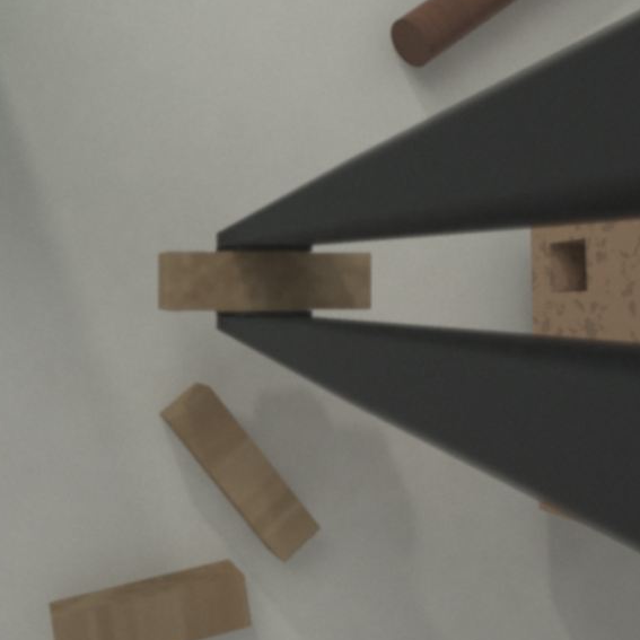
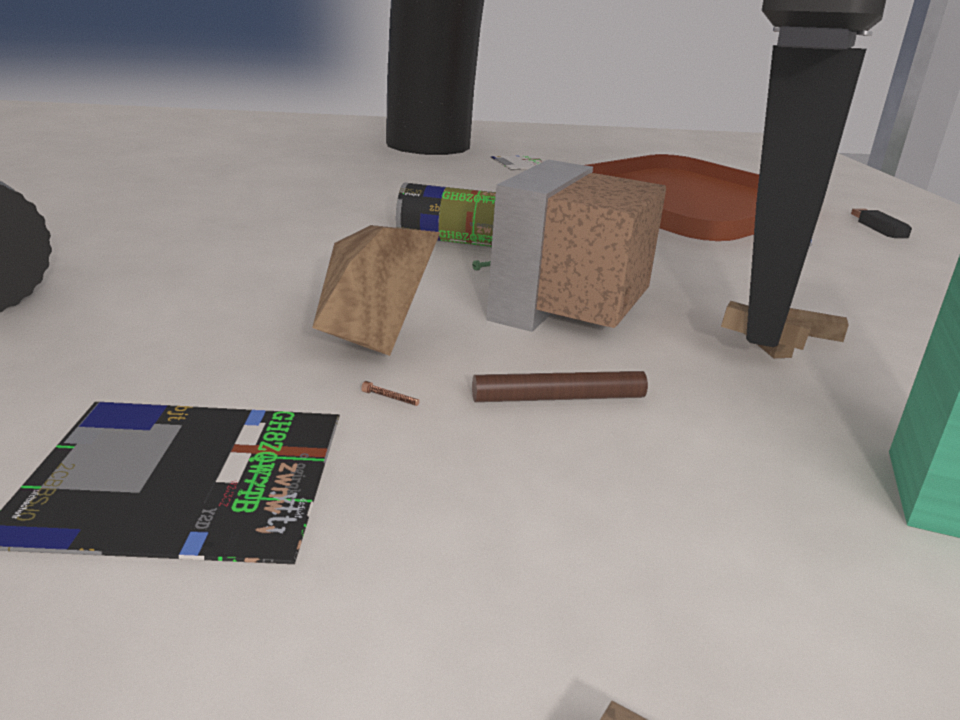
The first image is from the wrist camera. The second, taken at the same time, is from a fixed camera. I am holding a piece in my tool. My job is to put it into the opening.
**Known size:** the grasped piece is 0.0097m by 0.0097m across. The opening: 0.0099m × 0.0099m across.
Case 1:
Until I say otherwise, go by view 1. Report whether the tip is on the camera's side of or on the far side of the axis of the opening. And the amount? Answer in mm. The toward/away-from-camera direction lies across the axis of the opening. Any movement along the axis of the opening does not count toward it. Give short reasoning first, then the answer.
View 1: tip at (360, 280), opening at (567, 266)
View 2: tip at (725, 313), opening at (626, 296)
Let g be the gap along the axis, d the offset away from view 1's camera, and s the offset downward in view 1
s ≈ 2.8 mm
In view 1 it looks 33.1 mm out along the axis: 0.77 g + 0.64 d - 0.01 s = 33.1
In view 2 it looks -2.4 mm across the axis (down is positive): 0.95 d - 0.32 s = -2.4
Solving: g = 44.3 mm, d = -1.6 mm
Answer: Camera's side, 1.6 mm
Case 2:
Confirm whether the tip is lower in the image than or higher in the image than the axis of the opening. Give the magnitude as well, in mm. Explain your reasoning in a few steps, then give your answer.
Tip at (360, 280), opening at (567, 266)
Gap along the axis ≈ 44.2 mm
Pushed straight in, it lands at (573, 280)
Its miss has a component of 14.4 px down in the image
Scale that way ≈ 5.23 px/mm
Offset = 14.4 / 5.23 = 2.8 mm
Answer: Lower, 2.8 mm
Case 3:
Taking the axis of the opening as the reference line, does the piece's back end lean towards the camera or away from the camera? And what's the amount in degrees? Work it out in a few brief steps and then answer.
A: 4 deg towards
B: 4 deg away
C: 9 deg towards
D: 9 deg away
If it were straight, the piece would be seen about 64° from end-on
It's seen about 68° from end-on
Its back end leans 68 - 64 = 4° away from the camera, so its tip points towards the camera
Answer: B
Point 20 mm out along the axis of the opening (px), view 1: (476, 265)
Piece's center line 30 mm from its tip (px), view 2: (794, 333)
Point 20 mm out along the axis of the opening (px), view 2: (669, 306)
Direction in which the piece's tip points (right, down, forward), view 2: [-0.89, -0.30, 0.33]
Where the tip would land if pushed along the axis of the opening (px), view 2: (628, 292)
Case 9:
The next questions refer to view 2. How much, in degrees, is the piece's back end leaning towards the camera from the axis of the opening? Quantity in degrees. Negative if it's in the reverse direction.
-1
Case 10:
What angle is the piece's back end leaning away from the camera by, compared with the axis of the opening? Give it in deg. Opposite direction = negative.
1
